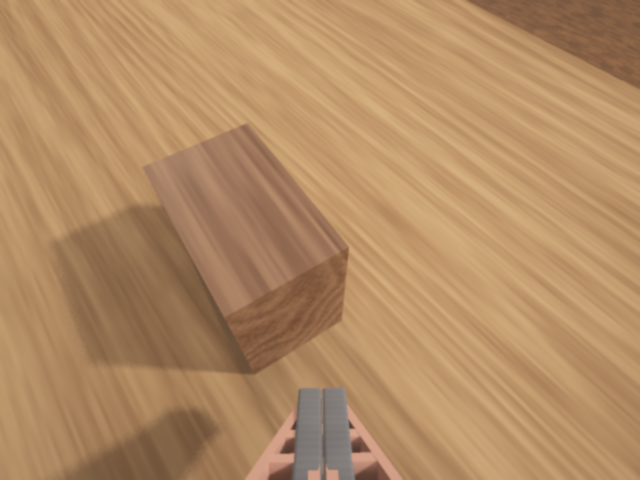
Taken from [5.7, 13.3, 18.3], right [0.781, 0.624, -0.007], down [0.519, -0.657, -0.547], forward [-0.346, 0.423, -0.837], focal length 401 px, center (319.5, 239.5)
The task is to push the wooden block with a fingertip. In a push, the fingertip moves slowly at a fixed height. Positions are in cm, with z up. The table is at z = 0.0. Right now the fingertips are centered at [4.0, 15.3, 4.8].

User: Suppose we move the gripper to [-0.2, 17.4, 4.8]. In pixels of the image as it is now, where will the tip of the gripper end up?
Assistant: [269, 283]

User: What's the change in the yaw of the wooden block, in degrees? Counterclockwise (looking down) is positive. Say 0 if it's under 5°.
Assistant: 0

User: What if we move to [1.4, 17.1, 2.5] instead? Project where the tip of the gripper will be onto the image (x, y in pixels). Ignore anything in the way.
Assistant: [298, 334]
